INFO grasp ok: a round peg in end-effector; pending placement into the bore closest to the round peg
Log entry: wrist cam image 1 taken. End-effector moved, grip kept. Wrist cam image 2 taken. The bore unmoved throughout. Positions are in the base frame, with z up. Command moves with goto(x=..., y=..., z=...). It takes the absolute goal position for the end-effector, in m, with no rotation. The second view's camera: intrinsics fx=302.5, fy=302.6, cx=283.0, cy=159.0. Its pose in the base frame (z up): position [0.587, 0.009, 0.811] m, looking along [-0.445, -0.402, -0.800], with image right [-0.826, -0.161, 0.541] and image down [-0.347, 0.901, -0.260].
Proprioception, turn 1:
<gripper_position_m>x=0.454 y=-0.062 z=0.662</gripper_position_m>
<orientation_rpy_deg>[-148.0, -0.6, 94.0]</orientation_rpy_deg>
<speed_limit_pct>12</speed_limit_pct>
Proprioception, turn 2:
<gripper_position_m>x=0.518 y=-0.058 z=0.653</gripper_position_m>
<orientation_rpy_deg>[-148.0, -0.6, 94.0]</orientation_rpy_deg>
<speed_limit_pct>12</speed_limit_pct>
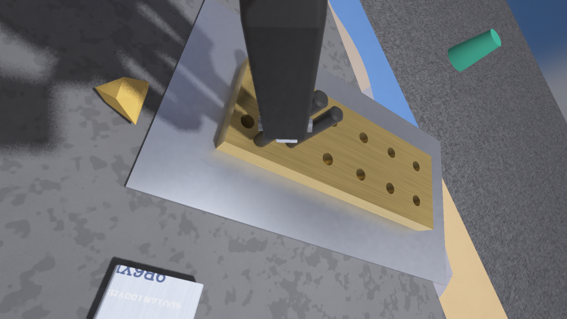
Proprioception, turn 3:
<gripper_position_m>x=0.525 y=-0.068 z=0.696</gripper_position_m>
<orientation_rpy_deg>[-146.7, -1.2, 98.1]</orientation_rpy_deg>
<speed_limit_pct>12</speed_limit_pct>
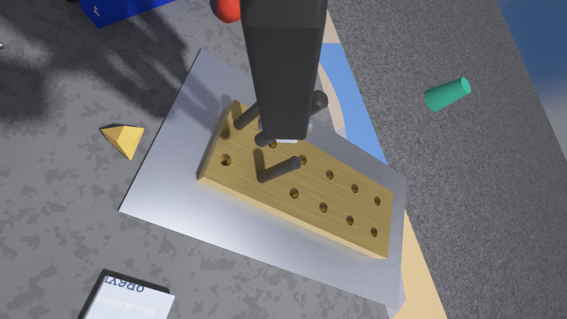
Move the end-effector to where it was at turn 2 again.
goto(x=0.518, y=-0.058, z=0.653)
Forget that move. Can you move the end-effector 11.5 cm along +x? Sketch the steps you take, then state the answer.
Now at x=0.525 y=-0.068 z=0.696
Move by x=0.115 y=0.000 z=0.000
x: 0.525 + 0.115 = 0.640
y: -0.068 + 0.000 = -0.068
z: 0.696 + 0.000 = 0.696
Answer: goto(x=0.640, y=-0.068, z=0.696)
